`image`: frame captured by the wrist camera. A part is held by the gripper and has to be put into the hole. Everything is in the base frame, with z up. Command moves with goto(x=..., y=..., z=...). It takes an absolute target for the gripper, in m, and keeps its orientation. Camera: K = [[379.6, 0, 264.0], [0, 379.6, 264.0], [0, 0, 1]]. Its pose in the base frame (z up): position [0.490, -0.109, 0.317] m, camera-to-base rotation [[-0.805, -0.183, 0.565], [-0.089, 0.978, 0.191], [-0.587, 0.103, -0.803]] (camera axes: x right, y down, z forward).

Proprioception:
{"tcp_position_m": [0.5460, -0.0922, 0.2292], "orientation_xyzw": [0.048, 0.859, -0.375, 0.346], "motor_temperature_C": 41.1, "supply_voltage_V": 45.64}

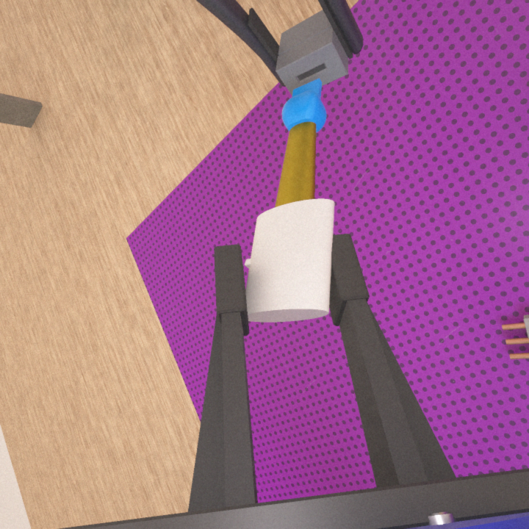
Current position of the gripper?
[0.5460, -0.0922, 0.2292]
